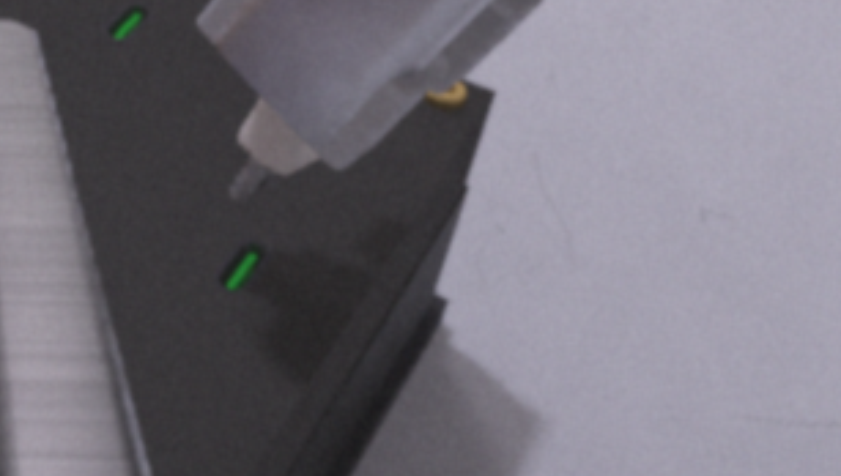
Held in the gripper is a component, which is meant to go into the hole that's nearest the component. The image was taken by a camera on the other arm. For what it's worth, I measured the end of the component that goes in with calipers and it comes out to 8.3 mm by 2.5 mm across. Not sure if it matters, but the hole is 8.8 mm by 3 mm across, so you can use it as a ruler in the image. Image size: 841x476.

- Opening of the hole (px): (242, 266)
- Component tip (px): (250, 191)
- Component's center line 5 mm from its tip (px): (270, 160)
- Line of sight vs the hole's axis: 46°
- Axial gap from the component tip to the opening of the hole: 9.1 mm
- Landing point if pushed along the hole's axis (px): (237, 247)
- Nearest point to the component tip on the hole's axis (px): (255, 210)

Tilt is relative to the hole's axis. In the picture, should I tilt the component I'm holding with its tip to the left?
No

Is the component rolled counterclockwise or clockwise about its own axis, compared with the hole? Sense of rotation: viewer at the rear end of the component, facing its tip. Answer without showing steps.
Clockwise

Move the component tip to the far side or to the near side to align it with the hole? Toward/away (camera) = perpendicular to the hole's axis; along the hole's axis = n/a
Near side

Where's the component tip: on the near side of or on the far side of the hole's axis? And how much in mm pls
2.8 mm to the far side

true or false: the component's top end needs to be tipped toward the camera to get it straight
true

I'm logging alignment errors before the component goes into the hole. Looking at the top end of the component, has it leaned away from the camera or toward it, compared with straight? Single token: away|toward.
away
